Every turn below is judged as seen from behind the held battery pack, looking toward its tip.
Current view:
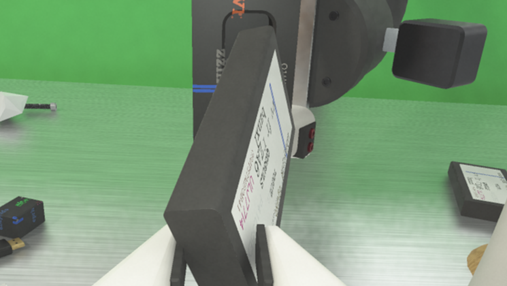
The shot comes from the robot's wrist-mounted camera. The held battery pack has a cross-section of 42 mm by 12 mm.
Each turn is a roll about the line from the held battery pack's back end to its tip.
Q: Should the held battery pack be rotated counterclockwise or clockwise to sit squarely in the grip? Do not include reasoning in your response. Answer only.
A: clockwise

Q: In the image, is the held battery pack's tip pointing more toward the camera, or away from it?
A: away
